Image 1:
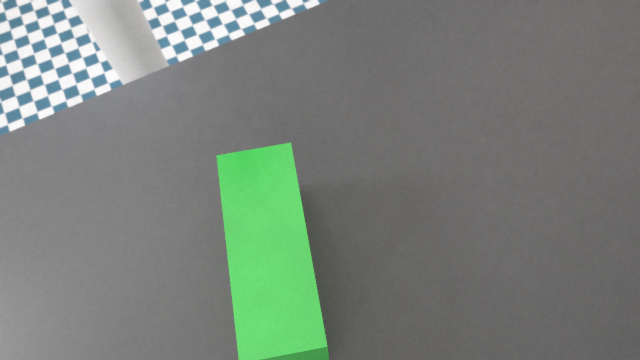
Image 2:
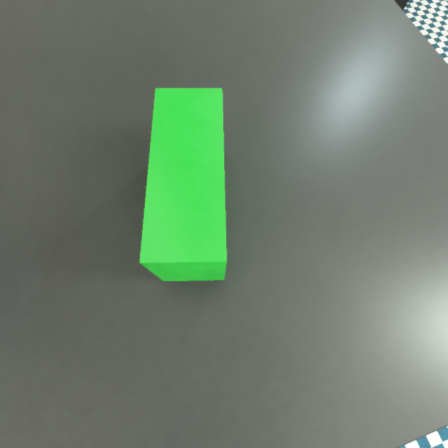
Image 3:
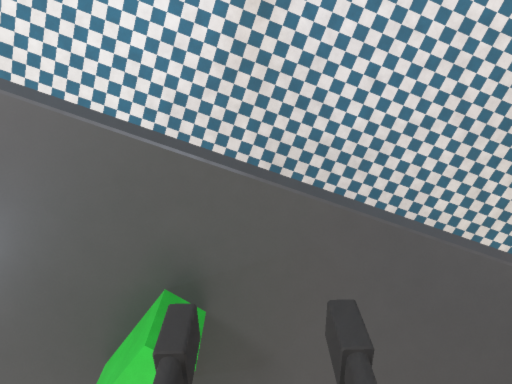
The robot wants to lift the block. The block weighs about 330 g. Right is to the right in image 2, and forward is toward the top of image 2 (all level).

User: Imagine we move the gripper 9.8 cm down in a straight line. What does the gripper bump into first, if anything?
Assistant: Nothing
